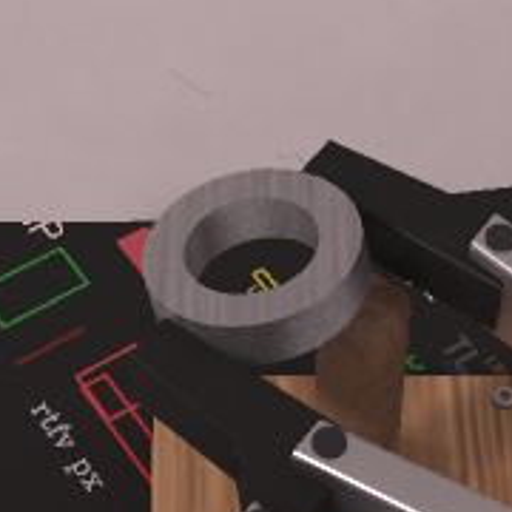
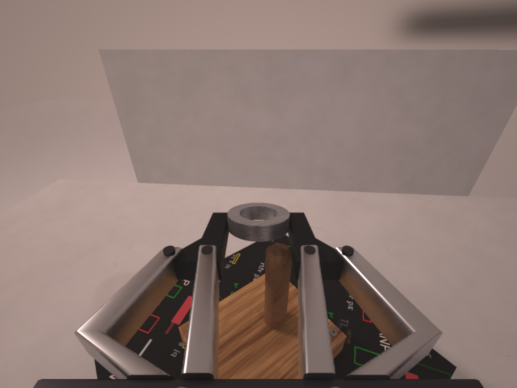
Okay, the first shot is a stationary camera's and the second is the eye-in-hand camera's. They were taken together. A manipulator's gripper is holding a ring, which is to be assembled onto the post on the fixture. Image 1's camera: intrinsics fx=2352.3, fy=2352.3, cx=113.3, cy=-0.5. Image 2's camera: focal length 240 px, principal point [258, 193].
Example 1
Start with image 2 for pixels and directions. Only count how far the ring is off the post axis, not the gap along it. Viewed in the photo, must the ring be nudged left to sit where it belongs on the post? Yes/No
No

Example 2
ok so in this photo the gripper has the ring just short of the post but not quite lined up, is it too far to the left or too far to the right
too far to the left

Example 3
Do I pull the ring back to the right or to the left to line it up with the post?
right

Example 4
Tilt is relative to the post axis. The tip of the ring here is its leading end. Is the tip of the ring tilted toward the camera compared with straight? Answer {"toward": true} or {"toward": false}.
{"toward": true}

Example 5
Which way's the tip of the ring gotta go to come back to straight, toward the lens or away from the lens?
Away

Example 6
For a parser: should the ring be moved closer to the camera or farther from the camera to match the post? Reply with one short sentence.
It should be moved closer to the camera.

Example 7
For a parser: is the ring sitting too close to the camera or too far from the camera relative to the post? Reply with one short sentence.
It is too far from the camera.
